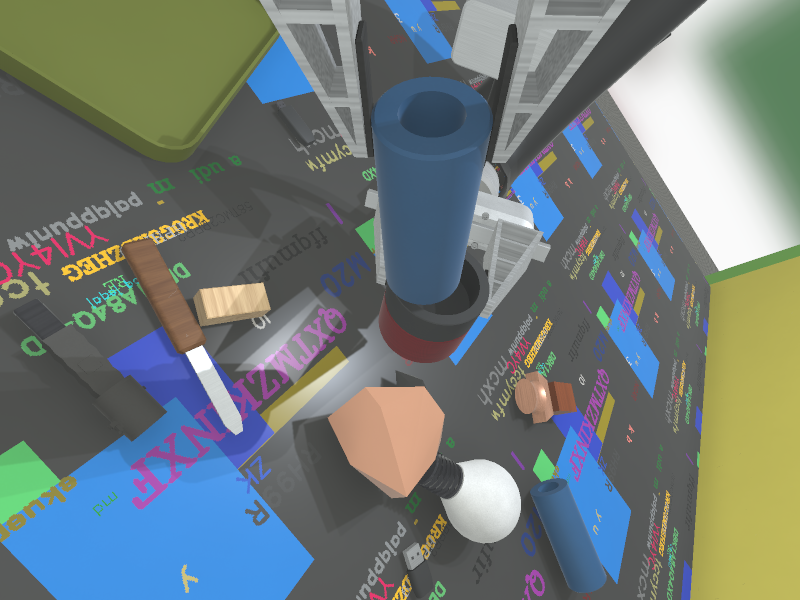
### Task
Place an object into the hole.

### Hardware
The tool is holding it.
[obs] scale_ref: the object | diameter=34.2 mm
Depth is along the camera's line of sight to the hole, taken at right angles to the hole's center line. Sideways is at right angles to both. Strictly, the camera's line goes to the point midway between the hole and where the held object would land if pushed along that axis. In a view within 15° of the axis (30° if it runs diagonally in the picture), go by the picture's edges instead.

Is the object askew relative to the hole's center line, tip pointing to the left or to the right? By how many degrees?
Right, 9°

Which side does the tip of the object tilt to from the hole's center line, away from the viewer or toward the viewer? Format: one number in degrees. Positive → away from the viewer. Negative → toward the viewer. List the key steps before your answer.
Tip at (423, 271)
50 mm back along its center line: (427, 195)
If it were straight, that would be at (453, 190)
The difference has a component of 12.5 px toward the viewer
At about 1.98 px/mm, that's 12.5 / 1.98 = 6.3 mm
Its tail end leans asin(6.3 / 50) = 7° that way, so its tip points away from the viewer
Answer: 7

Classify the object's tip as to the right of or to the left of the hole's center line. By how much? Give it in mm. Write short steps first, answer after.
Tip at (423, 271), hole at (440, 279)
Gap along the axis ≈ 3.5 mm
Pushed straight in, it lands at (421, 275)
Its miss has a component of 19.5 px to the left
Scale that way ≈ 2.17 px/mm
Offset = 19.5 / 2.17 = 9.0 mm
Answer: Left, 9.0 mm

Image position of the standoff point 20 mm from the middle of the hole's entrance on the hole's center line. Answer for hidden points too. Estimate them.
(452, 253)

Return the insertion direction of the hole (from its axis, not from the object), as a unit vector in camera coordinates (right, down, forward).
[-0.17, 0.52, 0.84]

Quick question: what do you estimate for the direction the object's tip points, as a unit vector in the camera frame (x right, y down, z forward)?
[0.02, 0.47, 0.88]

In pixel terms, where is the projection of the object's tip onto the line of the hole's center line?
(442, 275)
